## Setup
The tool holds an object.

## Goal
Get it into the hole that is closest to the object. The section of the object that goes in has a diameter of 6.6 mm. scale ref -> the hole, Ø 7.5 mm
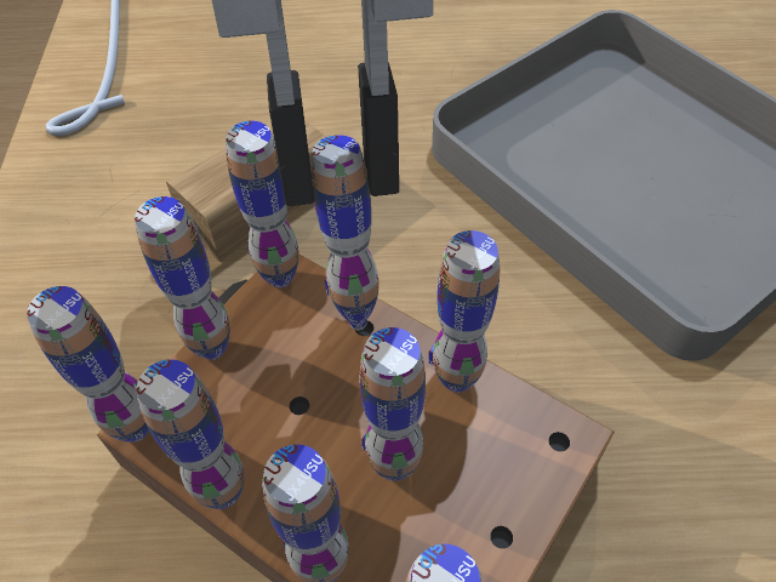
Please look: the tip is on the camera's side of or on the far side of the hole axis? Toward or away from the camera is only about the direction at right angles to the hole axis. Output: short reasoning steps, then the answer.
Tip at (358, 324), hole at (364, 328)
Gap along the axis ≈ 1.6 mm
Pushed straight in, it lands at (358, 326)
Its miss has a component of 2.3 px away from the camera
Scale that way ≈ 2.15 px/mm
Offset = 2.3 / 2.15 = 1.1 mm
=> Far side

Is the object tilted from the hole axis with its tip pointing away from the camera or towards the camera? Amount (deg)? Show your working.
If it were straight, the object would be seen about 33° from end-on
It's seen about 41° from end-on
Its tail end leans 41 - 33 = 8° away from the camera, so its tip points towards the camera
=> Towards, 8°

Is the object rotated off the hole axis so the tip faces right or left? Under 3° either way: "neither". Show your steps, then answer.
Tip at (358, 324)
50 mm back along its center line: (346, 229)
If it were straight, that would be at (351, 243)
The difference has a component of 3.8 px left
At about 2.95 px/mm, that's 3.8 / 2.95 = 1.3 mm
Its tail end leans asin(1.3 / 50) = 1° that way, so its tip points right
=> neither

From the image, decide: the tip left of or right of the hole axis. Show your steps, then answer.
Tip at (358, 324), hole at (364, 328)
Gap along the axis ≈ 1.6 mm
Pushed straight in, it lands at (358, 326)
Its miss has a component of 5.5 px left
Scale that way ≈ 2.55 px/mm
Offset = 5.5 / 2.55 = 2.2 mm
=> Left
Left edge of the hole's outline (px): (354, 328)
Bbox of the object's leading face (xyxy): [350, 317, 366, 330]
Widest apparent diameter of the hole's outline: 19 px
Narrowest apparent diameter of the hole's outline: 16 px
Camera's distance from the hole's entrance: 29.7 cm
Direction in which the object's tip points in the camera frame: [0.05, 0.68, 0.73]
